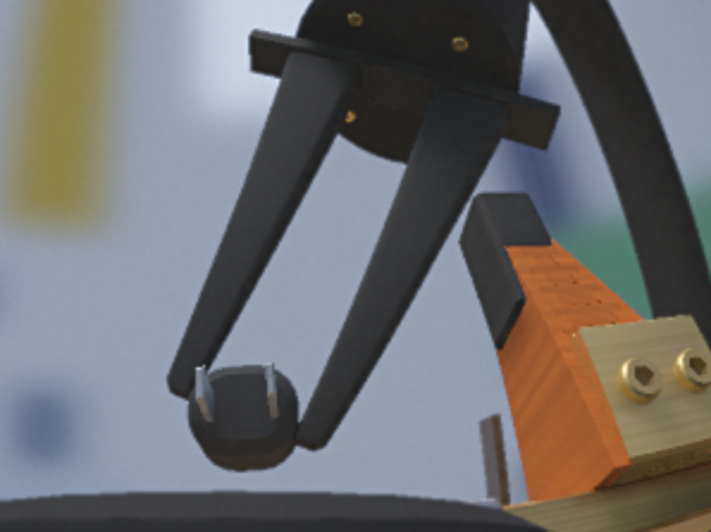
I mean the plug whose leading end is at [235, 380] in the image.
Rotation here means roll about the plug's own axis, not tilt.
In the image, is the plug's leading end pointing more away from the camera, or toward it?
Toward
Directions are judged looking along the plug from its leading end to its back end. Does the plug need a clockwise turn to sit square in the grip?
Yes
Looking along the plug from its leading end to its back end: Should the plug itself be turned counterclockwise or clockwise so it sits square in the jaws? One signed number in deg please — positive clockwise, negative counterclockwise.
27
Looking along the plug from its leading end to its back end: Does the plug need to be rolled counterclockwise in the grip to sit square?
No
